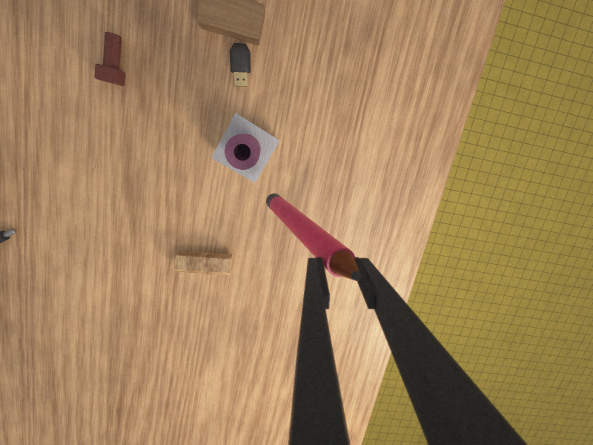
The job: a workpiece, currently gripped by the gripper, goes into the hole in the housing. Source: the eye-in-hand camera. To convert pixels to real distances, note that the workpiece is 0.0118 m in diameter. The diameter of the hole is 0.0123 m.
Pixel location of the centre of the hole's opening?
[242, 152]
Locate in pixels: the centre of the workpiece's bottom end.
[273, 200]
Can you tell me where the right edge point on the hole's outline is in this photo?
[250, 152]
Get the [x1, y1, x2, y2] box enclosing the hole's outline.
[233, 143, 250, 160]
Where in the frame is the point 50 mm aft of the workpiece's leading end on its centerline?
[290, 216]
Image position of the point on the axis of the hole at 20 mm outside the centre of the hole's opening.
[240, 154]
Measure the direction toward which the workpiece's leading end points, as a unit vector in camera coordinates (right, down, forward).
[-0.27, -0.25, 0.93]
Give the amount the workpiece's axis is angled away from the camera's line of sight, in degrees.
16°
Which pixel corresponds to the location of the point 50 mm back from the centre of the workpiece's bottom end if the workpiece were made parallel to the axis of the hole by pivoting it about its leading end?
[275, 218]
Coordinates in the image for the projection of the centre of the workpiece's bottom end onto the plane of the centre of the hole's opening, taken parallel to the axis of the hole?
[273, 198]
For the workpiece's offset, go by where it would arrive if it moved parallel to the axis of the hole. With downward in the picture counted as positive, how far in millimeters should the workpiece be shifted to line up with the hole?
-35.0 mm
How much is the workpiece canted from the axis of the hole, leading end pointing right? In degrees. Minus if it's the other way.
-10
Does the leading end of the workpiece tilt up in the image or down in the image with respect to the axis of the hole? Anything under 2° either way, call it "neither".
neither
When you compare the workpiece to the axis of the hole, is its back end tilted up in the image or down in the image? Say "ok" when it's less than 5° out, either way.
ok
